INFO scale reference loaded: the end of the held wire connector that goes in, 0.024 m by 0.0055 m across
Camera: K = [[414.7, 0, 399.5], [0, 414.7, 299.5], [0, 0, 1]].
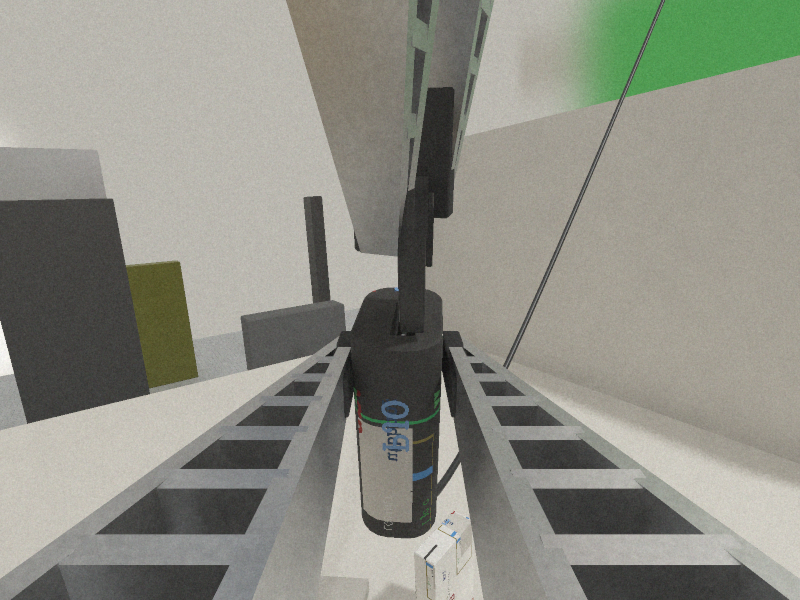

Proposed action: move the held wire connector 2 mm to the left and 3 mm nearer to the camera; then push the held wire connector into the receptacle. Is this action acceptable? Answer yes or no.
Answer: No. That move goes the wrong way. Tilt the held wire connector's back end 14° further from the camera, pivoting on its leading end. Shift the held wire connector 2 mm to the left and 3 mm further from the camera. Then push it straight in.

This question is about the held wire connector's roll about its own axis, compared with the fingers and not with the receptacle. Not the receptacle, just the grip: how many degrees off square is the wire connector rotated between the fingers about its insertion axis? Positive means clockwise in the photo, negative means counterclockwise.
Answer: -17°

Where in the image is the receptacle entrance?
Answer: (405, 312)

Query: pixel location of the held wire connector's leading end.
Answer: (413, 300)

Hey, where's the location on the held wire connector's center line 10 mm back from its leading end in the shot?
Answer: (413, 265)

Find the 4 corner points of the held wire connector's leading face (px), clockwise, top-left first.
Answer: (404, 272), (425, 272), (424, 333), (399, 333)

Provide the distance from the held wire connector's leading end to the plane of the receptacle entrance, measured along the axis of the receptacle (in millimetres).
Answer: 5

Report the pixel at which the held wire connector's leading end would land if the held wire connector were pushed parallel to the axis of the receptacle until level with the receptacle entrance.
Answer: (413, 318)
